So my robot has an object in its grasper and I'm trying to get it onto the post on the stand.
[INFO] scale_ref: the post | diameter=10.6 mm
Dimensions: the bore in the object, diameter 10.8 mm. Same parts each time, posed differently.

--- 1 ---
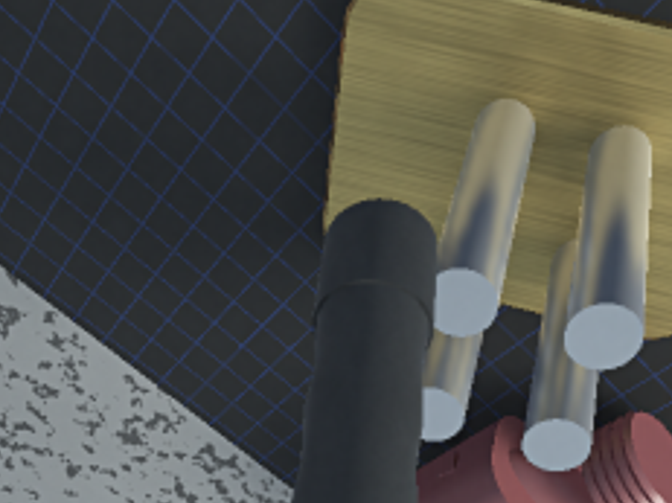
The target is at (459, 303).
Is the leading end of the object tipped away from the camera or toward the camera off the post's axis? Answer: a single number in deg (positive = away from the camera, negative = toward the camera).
-6
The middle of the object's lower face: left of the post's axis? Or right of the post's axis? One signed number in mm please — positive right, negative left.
-12.4
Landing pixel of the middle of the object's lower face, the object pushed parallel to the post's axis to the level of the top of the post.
(386, 233)

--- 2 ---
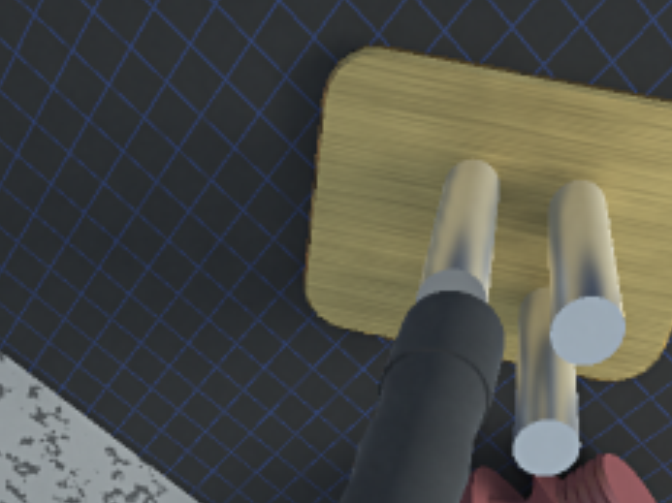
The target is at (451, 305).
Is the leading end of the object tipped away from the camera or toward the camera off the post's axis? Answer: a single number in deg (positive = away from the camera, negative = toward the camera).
-5
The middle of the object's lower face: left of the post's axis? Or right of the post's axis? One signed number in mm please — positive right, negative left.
0.9
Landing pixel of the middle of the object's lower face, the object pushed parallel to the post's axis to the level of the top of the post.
(456, 313)

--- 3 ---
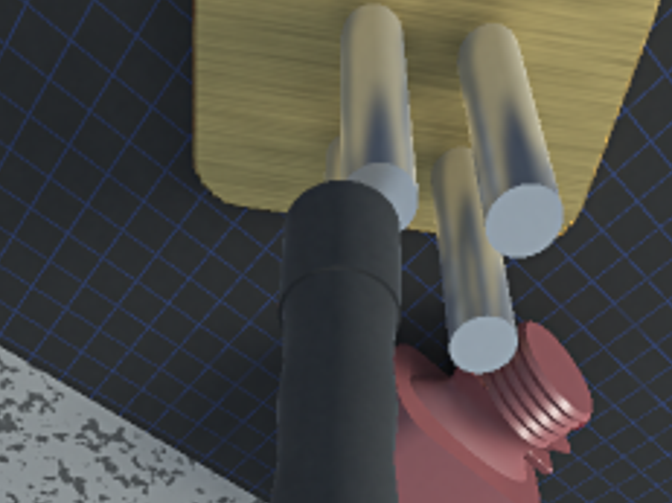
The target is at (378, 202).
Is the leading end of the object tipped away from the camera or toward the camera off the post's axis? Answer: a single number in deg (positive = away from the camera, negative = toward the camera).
-9
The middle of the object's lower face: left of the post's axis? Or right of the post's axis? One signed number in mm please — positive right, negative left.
-4.9
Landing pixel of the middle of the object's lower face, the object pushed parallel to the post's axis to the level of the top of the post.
(342, 192)

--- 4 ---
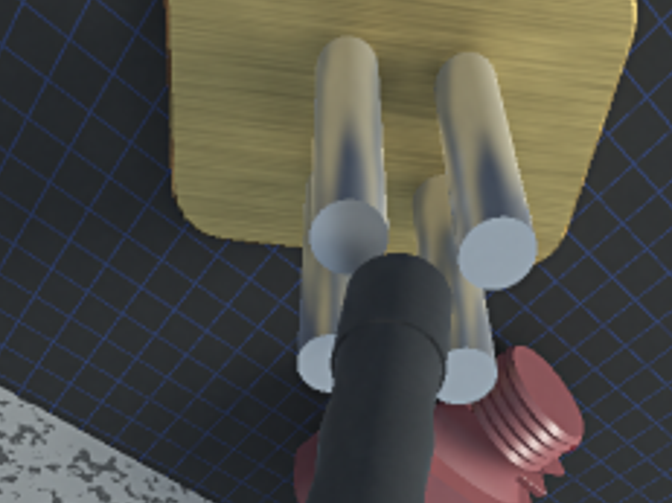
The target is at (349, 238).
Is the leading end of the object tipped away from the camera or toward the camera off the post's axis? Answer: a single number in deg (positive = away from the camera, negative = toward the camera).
1
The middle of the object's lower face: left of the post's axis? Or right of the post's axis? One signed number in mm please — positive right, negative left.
6.3
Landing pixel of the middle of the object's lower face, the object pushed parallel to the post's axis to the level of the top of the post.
(397, 287)

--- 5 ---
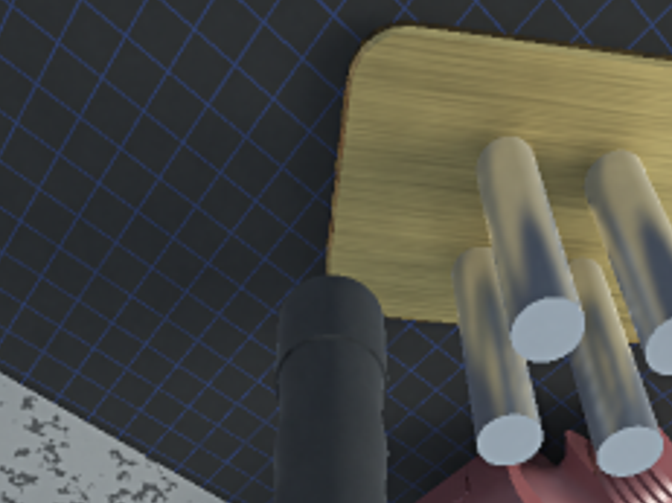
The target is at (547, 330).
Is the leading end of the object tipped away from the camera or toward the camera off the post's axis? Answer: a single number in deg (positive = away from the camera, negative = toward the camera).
1
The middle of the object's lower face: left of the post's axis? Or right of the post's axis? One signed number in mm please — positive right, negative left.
-30.2
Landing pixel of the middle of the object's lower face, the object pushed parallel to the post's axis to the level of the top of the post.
(331, 317)
